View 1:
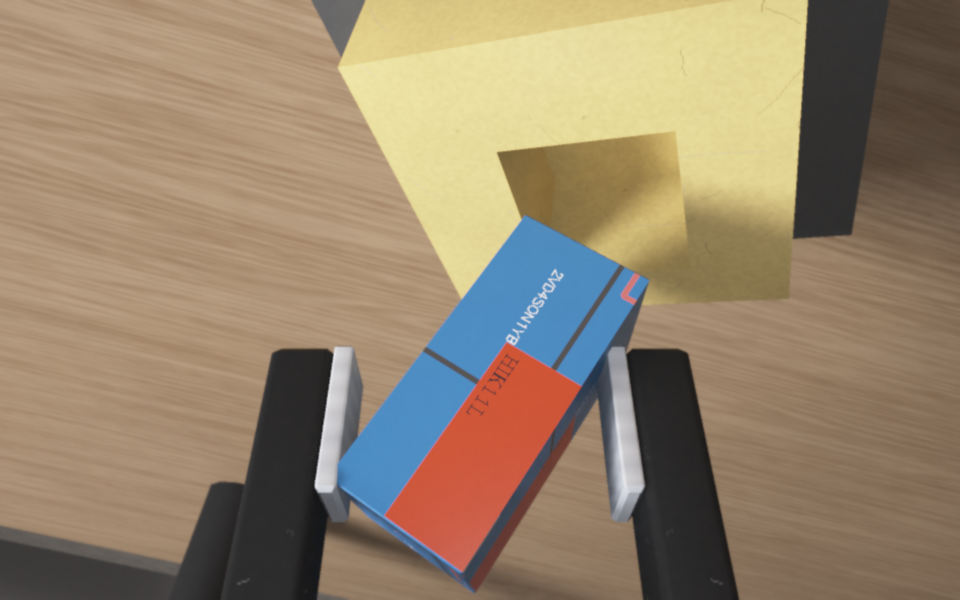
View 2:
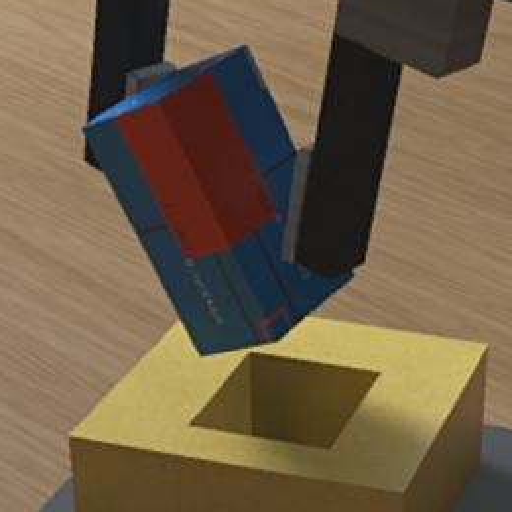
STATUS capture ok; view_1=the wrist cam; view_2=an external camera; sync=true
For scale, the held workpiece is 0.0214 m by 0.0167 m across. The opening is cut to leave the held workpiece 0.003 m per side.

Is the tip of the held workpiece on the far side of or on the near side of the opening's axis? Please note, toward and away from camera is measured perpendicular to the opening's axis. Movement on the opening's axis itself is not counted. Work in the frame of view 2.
Far side

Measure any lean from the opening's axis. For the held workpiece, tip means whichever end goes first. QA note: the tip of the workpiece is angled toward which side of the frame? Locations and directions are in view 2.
Right

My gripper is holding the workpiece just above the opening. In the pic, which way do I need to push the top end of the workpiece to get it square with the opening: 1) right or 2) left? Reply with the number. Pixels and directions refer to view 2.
1

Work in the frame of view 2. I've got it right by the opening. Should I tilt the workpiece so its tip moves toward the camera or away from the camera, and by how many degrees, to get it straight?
Tip away from the camera, 9°

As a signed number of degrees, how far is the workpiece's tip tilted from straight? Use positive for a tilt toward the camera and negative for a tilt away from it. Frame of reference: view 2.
+9°

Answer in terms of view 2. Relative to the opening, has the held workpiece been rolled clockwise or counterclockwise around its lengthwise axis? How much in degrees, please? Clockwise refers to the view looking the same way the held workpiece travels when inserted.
Clockwise, 17°

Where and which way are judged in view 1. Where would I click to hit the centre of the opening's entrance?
x=600, y=214

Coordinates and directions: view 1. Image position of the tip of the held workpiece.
x=580, y=288

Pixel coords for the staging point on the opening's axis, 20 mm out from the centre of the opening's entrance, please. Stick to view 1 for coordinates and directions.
x=590, y=334

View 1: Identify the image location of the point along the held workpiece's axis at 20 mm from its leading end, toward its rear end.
x=495, y=412

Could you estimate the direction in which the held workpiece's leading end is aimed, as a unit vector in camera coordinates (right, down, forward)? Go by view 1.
[0.56, -0.75, 0.35]

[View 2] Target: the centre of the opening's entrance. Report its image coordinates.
x=287, y=398

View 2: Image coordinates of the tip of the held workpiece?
x=278, y=317

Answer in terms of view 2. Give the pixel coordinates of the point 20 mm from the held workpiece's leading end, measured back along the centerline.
x=220, y=198

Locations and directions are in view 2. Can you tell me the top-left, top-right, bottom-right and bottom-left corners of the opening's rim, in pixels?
x=249, y=351, x=382, y=372, x=329, y=449, x=187, y=425

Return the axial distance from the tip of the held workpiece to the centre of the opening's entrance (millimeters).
13 mm

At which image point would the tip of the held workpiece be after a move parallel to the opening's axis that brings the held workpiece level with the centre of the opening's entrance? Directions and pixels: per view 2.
x=279, y=394

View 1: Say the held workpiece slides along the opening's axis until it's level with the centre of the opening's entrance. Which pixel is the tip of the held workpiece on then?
x=587, y=212

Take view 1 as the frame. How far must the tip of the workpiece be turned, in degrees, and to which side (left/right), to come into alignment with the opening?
26 degrees, left

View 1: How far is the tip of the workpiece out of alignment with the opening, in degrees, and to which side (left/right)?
26 degrees, right
